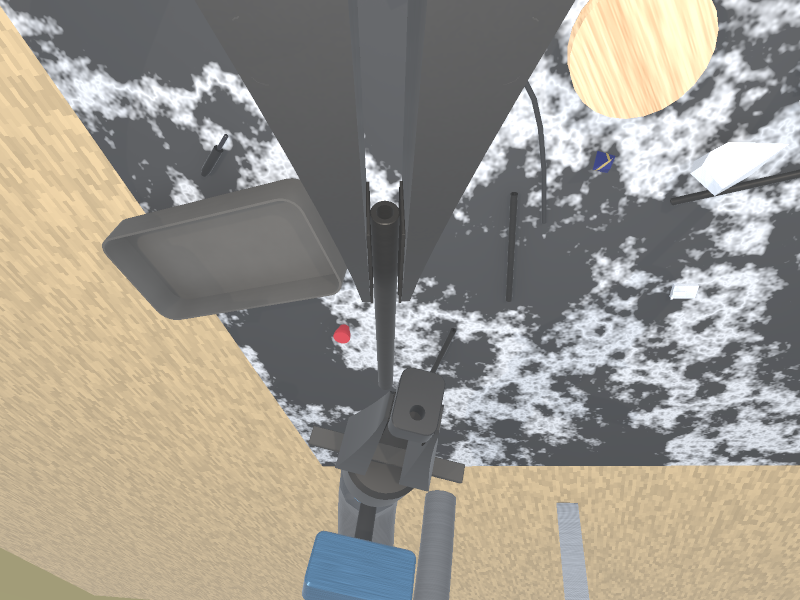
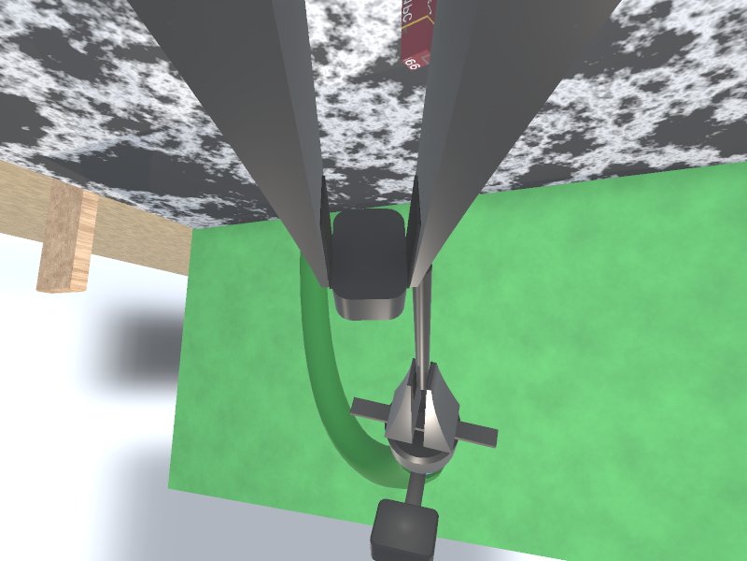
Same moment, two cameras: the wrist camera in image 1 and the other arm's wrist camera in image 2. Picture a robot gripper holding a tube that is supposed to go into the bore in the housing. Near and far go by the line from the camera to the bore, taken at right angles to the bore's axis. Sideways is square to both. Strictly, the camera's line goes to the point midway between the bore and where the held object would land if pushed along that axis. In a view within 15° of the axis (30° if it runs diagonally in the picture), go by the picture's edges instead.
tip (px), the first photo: (385, 382)
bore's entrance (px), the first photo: (417, 412)
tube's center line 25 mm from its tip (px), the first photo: (385, 365)
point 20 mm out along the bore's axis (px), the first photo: (424, 400)
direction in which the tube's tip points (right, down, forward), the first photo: [-0.03, 0.44, 0.90]
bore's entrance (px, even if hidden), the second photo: (368, 293)
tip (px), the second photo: (421, 265)
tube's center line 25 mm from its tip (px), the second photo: (422, 299)
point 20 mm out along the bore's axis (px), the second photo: (369, 317)
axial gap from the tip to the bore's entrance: 0.5 mm
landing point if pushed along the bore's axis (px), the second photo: (421, 265)
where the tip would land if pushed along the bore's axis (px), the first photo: (385, 383)
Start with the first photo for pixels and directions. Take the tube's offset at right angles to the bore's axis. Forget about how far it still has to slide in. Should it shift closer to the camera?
Yes
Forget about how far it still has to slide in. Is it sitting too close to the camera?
No
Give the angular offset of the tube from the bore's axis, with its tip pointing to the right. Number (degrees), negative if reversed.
4.8
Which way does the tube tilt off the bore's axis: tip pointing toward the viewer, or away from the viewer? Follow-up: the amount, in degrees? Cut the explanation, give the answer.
3.1° away
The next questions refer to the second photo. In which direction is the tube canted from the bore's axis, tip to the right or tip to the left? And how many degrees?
5.5° left
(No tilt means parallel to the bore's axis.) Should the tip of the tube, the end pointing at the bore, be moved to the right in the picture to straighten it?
Yes
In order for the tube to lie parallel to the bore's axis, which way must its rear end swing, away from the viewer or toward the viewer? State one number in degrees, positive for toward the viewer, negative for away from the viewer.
-1.5
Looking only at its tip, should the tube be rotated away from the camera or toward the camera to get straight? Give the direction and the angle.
Toward the camera, 1.5°
